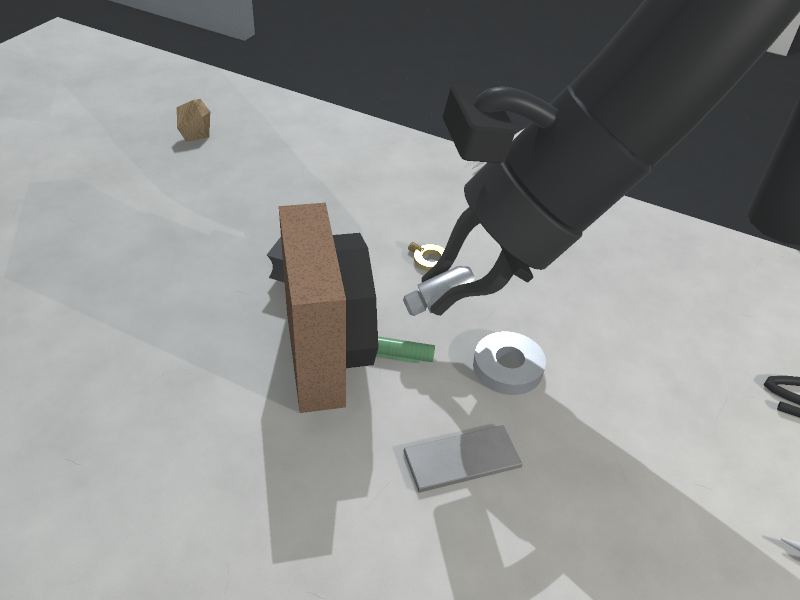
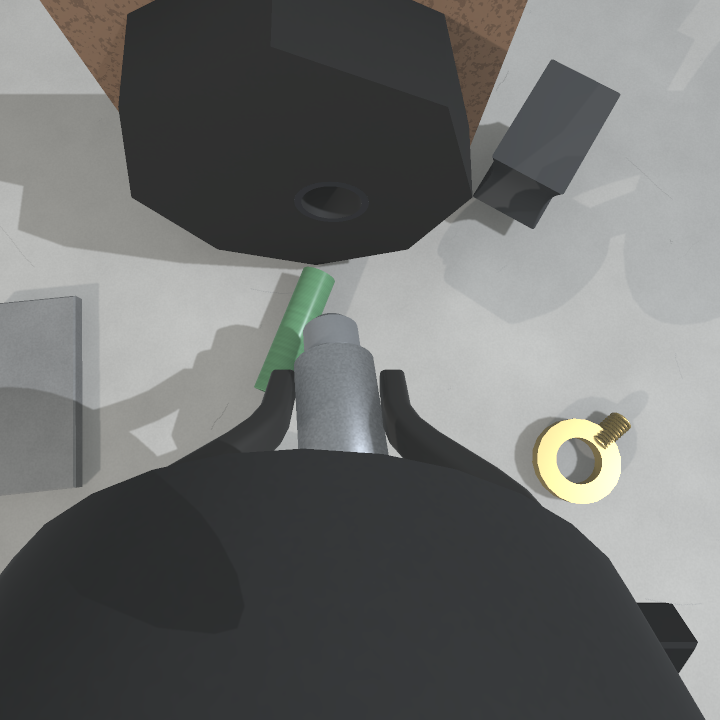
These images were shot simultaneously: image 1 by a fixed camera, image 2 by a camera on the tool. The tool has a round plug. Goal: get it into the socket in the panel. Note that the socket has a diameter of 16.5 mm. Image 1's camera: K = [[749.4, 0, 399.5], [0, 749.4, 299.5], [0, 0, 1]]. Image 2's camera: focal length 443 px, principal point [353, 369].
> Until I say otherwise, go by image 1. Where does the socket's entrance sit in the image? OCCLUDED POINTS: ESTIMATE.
[364, 294]
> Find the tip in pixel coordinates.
[406, 307]
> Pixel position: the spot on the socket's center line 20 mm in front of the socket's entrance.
[393, 291]
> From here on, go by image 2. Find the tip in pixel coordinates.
[329, 324]
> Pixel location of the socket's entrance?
[331, 203]
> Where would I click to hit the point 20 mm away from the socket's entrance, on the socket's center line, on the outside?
[331, 273]
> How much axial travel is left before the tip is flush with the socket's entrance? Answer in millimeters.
29.8 mm
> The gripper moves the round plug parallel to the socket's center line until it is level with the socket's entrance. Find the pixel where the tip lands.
[330, 230]
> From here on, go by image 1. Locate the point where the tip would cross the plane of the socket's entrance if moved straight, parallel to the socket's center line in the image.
[364, 311]
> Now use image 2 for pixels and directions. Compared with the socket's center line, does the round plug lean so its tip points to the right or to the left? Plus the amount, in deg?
left, 5 degrees
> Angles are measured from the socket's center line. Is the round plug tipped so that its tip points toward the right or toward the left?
Its tip points toward the left.
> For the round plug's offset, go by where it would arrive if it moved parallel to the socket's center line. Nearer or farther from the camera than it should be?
farther
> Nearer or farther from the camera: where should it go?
nearer
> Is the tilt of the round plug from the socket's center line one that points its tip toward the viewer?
no
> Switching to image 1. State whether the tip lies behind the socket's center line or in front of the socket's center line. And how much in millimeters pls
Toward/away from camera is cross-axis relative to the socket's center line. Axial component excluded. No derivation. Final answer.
behind, 10.4 mm
